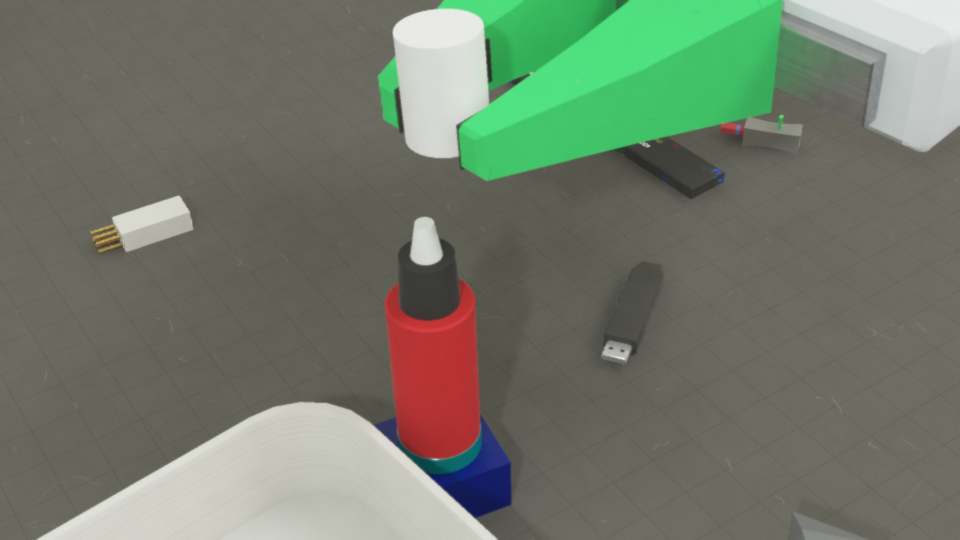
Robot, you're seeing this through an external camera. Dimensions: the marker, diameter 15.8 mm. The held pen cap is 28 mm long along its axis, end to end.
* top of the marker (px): (424, 223)
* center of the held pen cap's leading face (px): (448, 136)
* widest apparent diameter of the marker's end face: 20 px
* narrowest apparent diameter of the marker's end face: 12 px
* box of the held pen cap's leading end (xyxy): [405, 115, 491, 158]
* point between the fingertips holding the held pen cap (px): (427, 129)
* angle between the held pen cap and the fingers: 86°
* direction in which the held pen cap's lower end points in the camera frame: [0.07, 0.81, 0.58]
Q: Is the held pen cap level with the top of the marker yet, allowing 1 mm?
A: no
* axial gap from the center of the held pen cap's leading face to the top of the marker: 18 mm
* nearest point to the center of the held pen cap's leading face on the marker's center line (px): (419, 160)
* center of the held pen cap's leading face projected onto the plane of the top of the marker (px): (451, 198)
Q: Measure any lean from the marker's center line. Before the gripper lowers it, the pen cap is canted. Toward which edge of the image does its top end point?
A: Left
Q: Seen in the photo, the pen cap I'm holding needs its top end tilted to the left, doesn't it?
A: No
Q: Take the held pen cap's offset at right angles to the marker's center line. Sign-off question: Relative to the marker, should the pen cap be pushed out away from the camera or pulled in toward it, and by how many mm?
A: In toward the camera, 9 mm
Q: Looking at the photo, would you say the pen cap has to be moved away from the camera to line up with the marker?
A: No
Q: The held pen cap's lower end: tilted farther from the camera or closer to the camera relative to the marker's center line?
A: closer
